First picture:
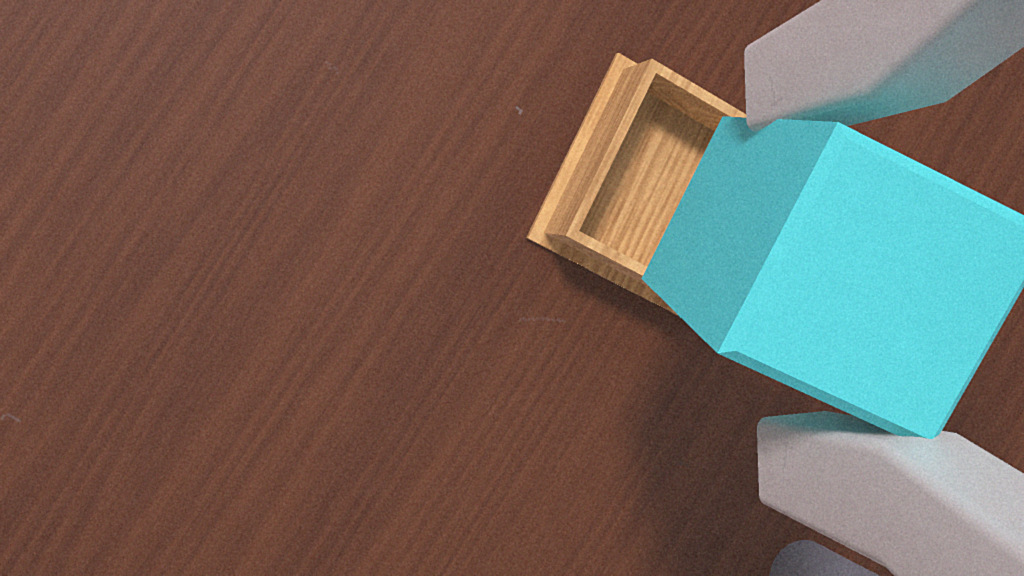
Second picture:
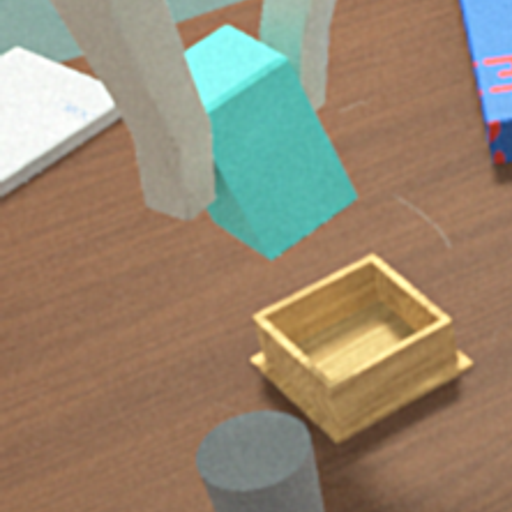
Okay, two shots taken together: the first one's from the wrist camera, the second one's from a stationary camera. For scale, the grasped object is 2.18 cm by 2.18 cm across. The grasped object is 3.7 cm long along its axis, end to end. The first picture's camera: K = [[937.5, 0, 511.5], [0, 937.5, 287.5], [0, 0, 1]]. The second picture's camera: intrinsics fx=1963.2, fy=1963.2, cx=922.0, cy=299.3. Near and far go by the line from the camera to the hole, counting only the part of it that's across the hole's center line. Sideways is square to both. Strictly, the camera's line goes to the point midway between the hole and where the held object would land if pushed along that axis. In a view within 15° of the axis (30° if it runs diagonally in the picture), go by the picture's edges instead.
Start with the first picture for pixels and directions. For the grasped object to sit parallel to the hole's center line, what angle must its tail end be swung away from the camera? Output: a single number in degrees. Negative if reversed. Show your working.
Tip at (756, 234)
30 mm back along its center line: (856, 279)
If it were straight, that would be at (914, 247)
The difference has a component of 51.6 px closer to the camera
At about 9.41 px/mm, that's 51.6 / 9.41 = 5.5 mm
Its tail end leans asin(5.5 / 30) = 11° that way, so its tip points farther from the camera
So: 11
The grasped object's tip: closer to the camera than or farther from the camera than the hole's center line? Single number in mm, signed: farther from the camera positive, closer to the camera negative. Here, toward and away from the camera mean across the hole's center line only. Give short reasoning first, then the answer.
The first picture: tip at (756, 234), hole at (689, 191)
The second picture: tip at (288, 213), hole at (352, 318)
Let g be the gap along the axis, d the offset away from the first picture's camera, and s the offset downward in the first picture
s ≈ 5.6 mm
In the first picture it looks 8.2 mm out along the axis: 0.41 g + 0.91 d - 0.04 s = 8.2
In the second picture it looks 23.6 mm out along the axis: 0.76 g - 0.43 d - 0.49 s = 23.6
Solving: g = 31.8 mm, d = -5.1 mm
So: -5.1
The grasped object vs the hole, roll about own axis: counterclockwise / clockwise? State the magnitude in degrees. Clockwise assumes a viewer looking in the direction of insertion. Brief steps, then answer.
Across its tip, its midline runs from (720, 305) to (794, 162)
Matched to the hole, that would run from (717, 304) to (797, 163)
So it's rolled about 2° counterclockwise
So: counterclockwise, 2°
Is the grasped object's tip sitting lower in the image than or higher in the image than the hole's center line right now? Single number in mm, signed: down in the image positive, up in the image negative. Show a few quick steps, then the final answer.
Tip at (756, 234), hole at (689, 191)
Gap along the axis ≈ 31.8 mm
Pushed straight in, it lands at (657, 226)
Its miss has a component of 36.0 px down in the image
Scale that way ≈ 6.38 px/mm
Offset = 36.0 / 6.38 = 5.6 mm
So: 5.6
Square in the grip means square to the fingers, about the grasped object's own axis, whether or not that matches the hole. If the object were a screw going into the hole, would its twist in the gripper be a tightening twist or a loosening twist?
It would be a tightening twist of 27 degrees.
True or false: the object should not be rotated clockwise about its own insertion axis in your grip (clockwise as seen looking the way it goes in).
True
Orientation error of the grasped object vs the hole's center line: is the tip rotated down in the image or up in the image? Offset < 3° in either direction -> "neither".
up
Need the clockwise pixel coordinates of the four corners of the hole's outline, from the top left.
(655, 72), (795, 154), (722, 305), (578, 231)
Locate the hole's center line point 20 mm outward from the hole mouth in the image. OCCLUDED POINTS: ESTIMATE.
(751, 191)
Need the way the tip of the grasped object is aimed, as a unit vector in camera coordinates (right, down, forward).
[-0.05, -0.19, 0.98]
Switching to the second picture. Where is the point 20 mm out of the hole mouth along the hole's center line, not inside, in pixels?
(335, 247)
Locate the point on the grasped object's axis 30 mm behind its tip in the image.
(225, 98)
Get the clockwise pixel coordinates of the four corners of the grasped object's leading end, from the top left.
(222, 225), (301, 169), (353, 202), (274, 259)
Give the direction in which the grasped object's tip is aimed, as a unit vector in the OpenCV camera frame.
[0.19, 0.71, 0.68]
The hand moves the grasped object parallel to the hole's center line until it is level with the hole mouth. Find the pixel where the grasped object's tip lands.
(316, 328)
